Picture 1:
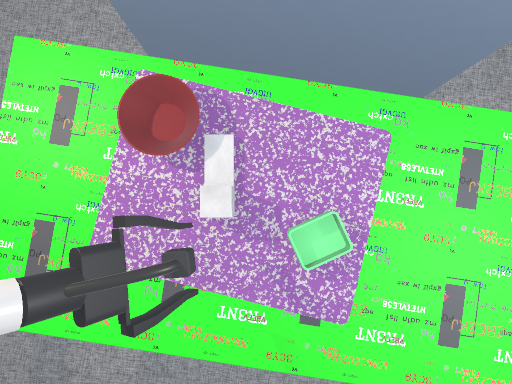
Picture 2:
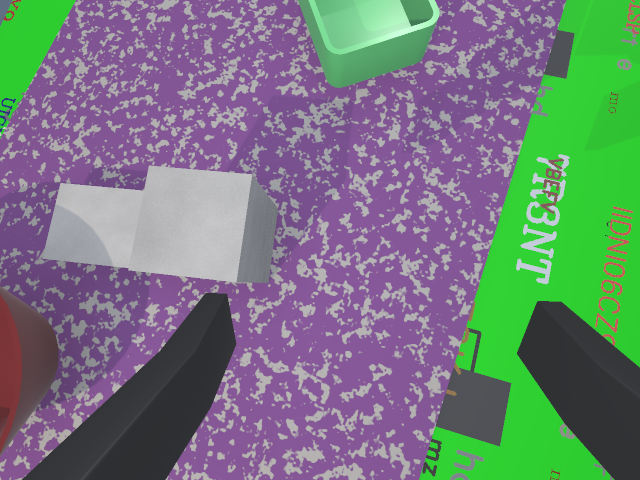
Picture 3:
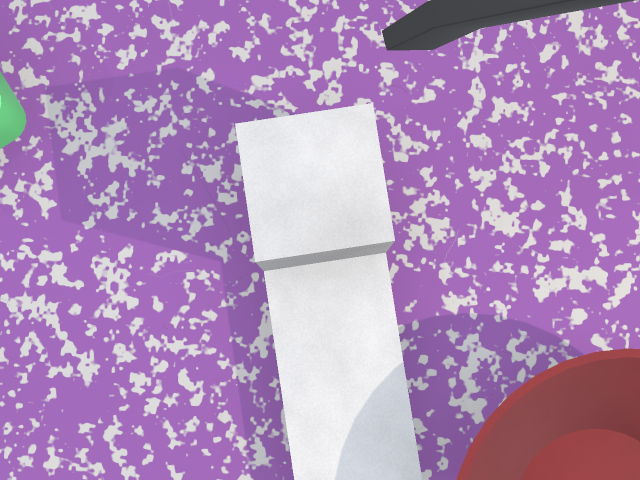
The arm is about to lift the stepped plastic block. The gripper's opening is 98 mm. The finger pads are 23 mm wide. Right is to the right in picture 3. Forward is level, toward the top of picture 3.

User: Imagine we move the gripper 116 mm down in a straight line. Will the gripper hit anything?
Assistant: Yes.
